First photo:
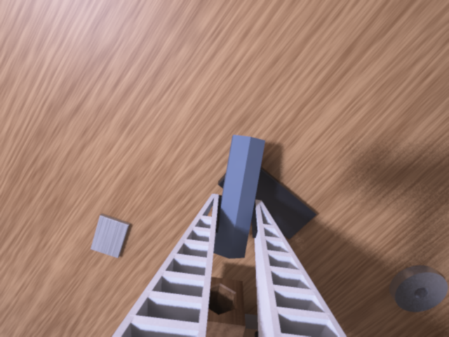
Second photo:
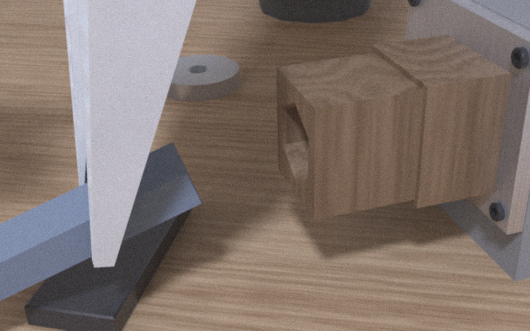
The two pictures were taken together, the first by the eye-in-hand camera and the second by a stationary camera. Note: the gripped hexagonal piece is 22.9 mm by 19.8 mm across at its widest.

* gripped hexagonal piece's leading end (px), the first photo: (228, 252)
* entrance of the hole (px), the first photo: (219, 298)
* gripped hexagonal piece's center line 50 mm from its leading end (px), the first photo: (241, 175)
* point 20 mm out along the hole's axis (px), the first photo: (224, 274)
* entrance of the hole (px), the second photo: (294, 141)
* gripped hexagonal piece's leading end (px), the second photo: (187, 172)
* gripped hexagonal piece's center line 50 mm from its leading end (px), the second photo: (33, 246)
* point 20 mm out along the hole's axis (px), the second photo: (232, 152)
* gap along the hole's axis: 34 mm
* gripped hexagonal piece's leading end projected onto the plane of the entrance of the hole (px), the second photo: (294, 153)
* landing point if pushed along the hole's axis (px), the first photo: (220, 293)
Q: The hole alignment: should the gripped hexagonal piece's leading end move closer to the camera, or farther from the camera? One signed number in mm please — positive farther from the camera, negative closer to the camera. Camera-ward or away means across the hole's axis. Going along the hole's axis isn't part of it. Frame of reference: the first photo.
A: -4
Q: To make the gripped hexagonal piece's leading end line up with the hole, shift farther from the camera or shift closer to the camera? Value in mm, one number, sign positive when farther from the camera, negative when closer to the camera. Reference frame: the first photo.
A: -4
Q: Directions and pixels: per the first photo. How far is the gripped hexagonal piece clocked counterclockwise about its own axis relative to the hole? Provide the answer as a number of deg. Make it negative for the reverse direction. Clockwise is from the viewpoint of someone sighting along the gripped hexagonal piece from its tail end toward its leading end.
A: 0
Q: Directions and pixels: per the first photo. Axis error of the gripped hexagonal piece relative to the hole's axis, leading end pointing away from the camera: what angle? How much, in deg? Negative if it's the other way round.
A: -19
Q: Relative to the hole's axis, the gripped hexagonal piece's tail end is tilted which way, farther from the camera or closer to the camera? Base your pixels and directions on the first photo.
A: farther
